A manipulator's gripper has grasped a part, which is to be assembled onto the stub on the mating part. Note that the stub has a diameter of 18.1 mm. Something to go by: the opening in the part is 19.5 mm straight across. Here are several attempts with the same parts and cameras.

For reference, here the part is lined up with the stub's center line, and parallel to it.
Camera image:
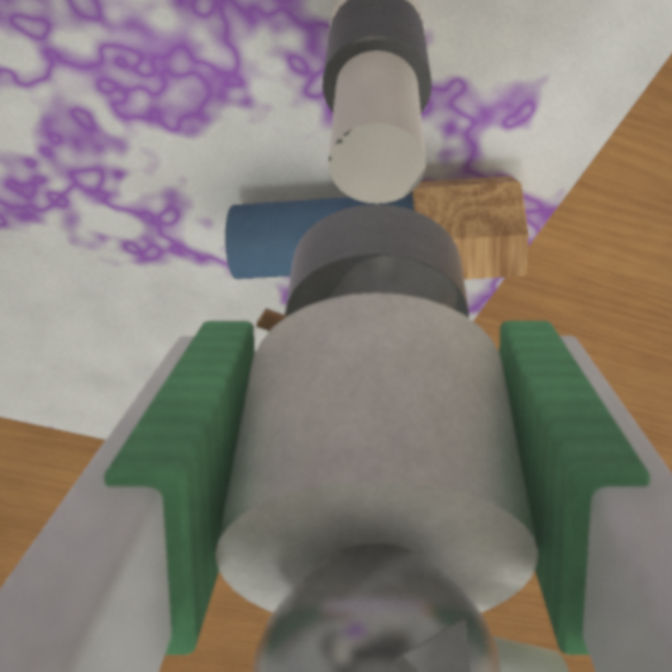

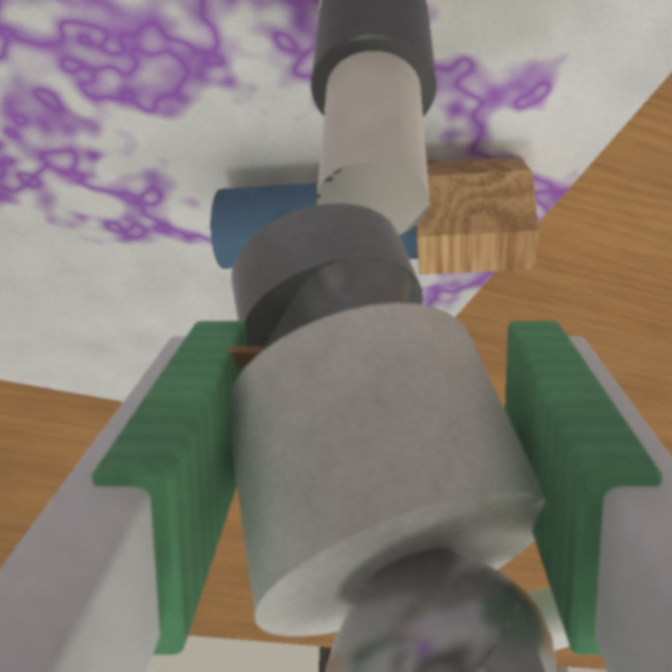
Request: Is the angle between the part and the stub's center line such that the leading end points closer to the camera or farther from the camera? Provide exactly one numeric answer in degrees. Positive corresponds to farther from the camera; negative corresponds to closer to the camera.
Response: 2
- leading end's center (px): (318,265)

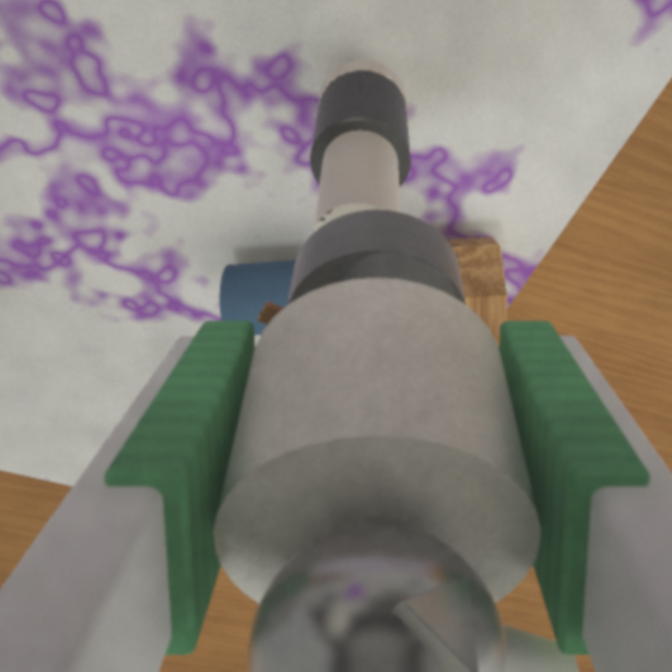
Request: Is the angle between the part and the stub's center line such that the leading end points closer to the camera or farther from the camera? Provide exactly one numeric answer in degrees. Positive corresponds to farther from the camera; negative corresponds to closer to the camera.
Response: 3
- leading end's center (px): (376,278)

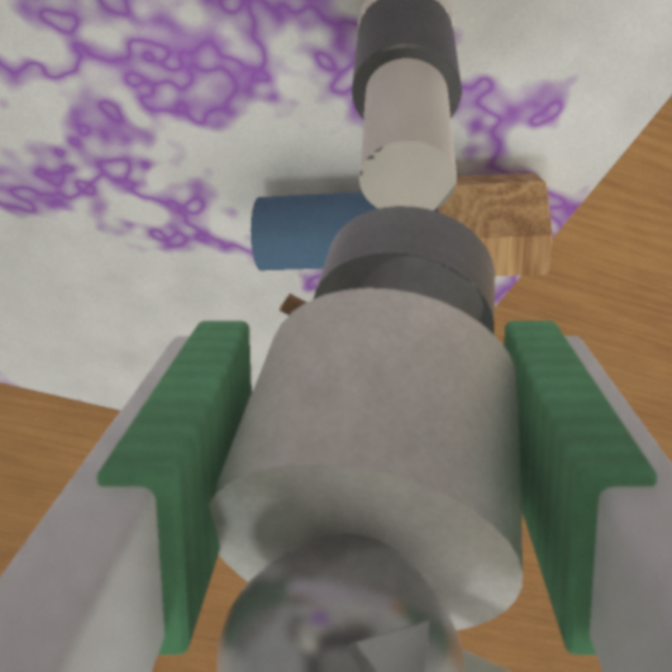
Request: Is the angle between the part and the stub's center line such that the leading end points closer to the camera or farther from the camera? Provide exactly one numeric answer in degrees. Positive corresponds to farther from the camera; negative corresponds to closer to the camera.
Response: 5
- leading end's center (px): (410,272)

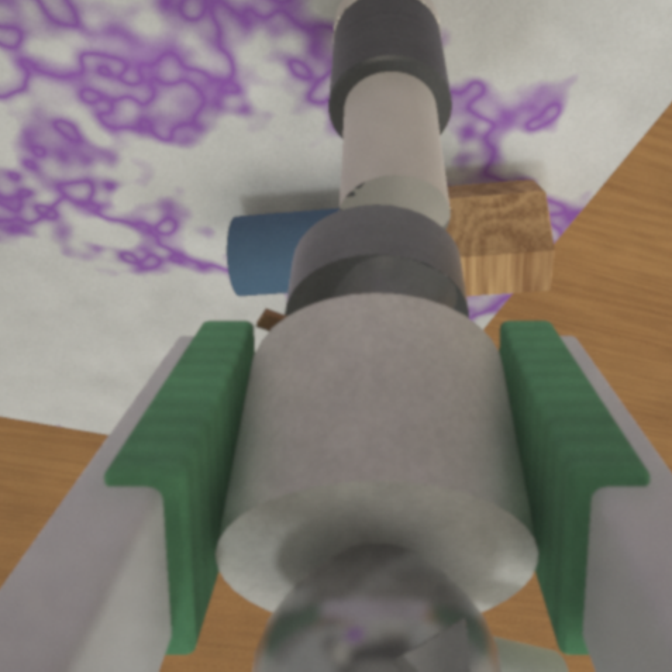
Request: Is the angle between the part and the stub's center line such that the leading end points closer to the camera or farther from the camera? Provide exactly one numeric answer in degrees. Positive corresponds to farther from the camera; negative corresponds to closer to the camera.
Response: 5
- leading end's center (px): (377,269)
